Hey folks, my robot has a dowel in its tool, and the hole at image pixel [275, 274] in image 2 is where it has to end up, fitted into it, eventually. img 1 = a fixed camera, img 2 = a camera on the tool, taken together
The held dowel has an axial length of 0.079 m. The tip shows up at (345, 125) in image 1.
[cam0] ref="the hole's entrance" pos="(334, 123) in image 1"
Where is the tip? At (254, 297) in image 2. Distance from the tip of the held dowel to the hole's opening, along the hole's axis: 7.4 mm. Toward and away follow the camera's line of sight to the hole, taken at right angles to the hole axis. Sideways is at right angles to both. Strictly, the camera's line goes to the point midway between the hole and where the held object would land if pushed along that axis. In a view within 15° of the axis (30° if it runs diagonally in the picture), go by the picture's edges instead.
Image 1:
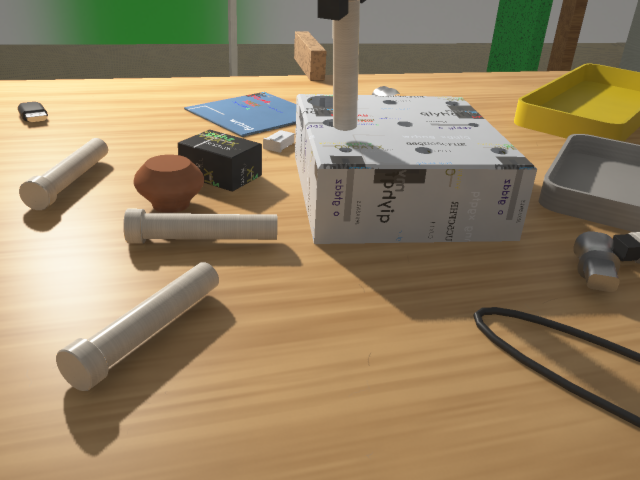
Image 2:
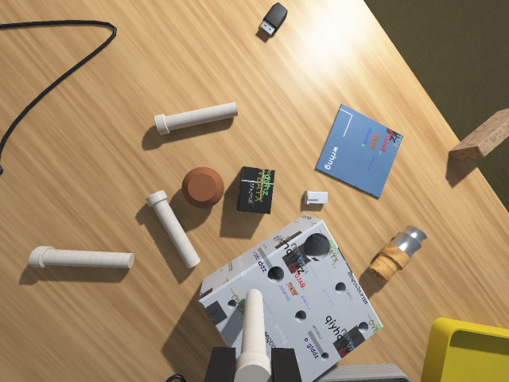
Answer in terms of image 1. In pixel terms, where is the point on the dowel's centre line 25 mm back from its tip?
(345, 83)
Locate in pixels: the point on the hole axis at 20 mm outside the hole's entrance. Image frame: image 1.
(336, 90)
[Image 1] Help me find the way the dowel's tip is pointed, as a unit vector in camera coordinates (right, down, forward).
[0.01, 0.79, 0.61]
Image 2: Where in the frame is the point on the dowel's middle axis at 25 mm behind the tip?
(253, 314)
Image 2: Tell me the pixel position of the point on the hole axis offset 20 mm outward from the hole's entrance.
(282, 284)
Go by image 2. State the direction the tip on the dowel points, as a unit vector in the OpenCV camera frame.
[0.00, 0.01, 1.00]
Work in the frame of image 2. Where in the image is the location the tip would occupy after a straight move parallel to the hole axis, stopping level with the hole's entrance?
(252, 293)
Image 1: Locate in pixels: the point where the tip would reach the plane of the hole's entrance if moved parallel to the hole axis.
(344, 137)
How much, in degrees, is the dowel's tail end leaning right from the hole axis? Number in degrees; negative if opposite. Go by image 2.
-7.7
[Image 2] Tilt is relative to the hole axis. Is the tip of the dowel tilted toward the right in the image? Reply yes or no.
yes
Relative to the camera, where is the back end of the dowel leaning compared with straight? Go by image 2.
Toward the camera
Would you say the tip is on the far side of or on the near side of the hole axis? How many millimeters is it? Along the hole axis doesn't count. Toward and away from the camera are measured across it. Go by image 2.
Far side, 5.0 mm
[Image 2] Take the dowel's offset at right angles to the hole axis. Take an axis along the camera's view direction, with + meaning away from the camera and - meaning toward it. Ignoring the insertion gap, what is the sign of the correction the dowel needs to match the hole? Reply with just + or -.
-
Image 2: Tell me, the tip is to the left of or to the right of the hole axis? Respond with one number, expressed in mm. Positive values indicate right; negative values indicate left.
-24.6
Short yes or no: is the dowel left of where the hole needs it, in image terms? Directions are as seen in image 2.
Yes
